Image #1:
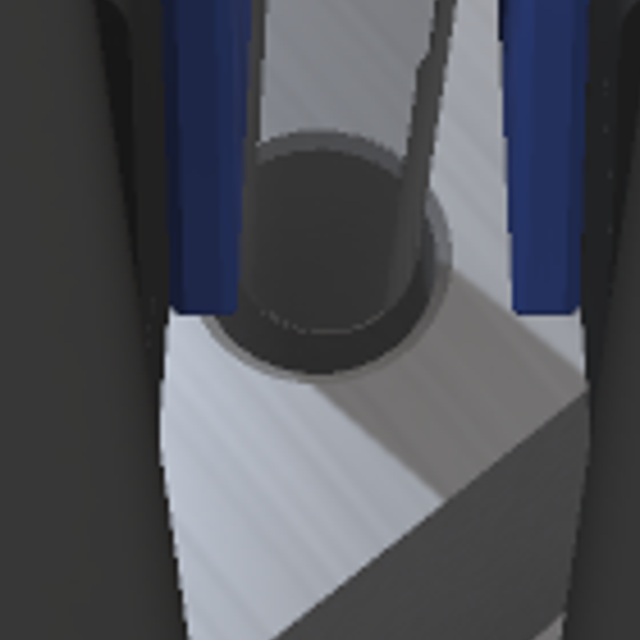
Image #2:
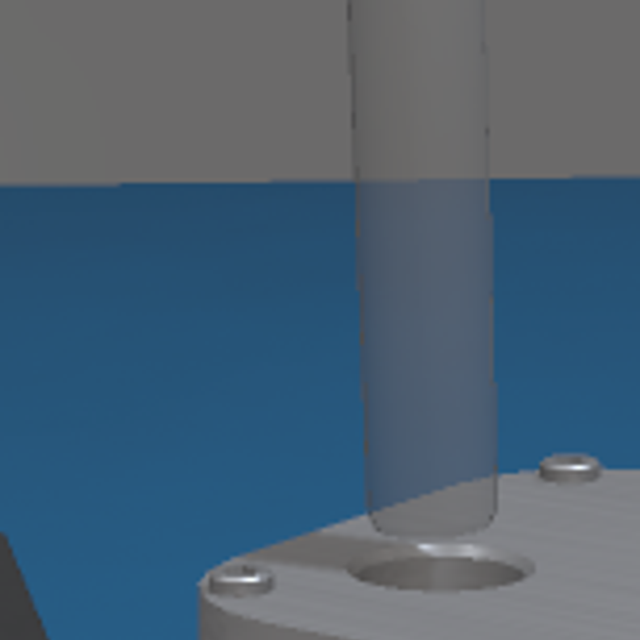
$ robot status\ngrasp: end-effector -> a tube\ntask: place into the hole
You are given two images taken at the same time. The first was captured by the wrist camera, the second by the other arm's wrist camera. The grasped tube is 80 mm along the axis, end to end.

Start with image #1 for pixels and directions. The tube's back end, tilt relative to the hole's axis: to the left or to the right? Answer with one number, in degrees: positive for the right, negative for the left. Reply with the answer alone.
3

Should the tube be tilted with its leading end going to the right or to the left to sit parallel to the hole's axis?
right

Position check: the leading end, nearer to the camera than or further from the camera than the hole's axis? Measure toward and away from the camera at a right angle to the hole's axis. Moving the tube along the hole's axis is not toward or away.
nearer

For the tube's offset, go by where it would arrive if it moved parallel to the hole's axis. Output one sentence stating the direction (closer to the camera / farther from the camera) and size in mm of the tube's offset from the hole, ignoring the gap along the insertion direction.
The tube is 0.9 mm closer to the camera.

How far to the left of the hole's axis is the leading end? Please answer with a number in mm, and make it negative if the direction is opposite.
-0.3

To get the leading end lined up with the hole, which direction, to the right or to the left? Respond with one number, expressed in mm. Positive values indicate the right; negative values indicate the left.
-0.3
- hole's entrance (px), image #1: (318, 255)
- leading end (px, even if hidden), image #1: (323, 252)
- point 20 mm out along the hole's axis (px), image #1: (312, 90)
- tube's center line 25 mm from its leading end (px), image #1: (345, 32)
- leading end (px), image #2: (432, 523)
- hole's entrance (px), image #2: (440, 567)
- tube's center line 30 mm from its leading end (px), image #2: (418, 78)
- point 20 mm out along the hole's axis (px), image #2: (444, 274)
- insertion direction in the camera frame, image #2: [0.06, 0.95, 0.30]
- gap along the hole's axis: 2.9 mm
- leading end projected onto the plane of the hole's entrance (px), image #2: (432, 564)
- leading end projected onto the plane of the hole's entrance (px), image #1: (324, 273)

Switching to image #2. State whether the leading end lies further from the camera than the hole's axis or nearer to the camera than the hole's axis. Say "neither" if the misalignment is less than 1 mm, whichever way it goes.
neither

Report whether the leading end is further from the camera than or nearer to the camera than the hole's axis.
further
